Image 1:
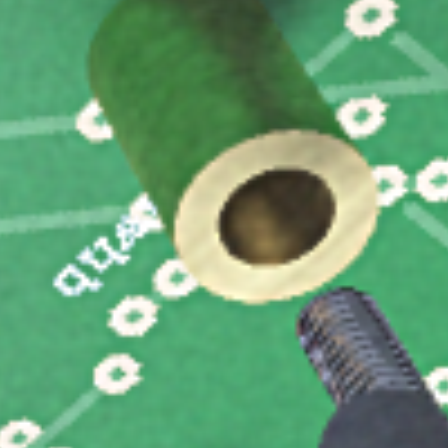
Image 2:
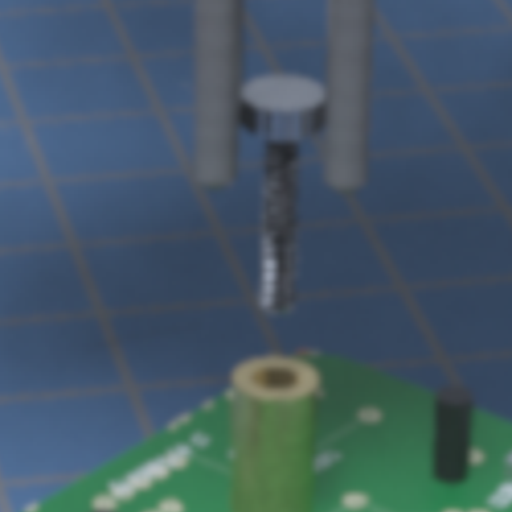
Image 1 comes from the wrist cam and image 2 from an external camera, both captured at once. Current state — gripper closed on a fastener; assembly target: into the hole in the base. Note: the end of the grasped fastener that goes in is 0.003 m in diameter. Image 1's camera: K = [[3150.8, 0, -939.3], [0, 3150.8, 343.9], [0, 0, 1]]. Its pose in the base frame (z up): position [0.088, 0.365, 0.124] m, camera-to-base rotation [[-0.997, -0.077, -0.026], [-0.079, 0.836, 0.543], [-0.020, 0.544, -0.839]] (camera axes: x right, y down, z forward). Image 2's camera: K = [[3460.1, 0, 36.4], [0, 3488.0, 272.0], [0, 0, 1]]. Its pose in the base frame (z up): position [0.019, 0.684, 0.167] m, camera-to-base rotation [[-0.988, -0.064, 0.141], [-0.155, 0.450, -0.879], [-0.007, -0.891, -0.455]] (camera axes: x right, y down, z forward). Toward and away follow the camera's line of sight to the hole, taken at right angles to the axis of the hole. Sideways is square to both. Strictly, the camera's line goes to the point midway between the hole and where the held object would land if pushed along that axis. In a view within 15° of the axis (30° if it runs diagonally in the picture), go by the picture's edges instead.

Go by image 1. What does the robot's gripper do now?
It's lined up and straight, so guide it straight in.
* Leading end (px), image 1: [336, 320]
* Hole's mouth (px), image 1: [276, 217]
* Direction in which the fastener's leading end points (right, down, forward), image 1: [0.02, -0.54, 0.84]
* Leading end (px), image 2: [277, 306]
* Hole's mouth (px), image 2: [275, 378]
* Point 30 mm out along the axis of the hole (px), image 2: [284, 57]
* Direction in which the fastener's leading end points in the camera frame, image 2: [0.01, 0.89, 0.45]
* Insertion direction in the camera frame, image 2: [0.01, 0.89, 0.45]
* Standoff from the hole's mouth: 7.0 mm
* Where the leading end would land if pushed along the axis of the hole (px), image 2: [275, 378]
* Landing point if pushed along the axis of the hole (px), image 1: [276, 219]
